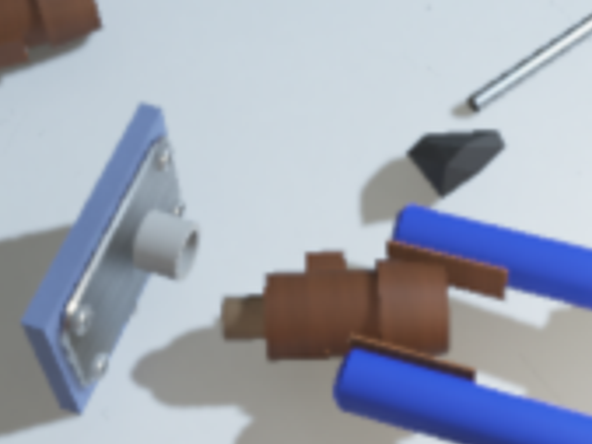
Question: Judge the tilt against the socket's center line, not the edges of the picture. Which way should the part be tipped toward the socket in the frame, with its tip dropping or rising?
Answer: rising
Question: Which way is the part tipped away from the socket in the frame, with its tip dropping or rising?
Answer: dropping
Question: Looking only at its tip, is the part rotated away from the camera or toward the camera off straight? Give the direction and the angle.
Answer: Toward the camera, 9°
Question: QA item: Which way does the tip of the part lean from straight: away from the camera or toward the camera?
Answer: The tip leans 9° toward the camera.
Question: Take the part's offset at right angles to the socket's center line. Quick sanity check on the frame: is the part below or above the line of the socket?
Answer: Below
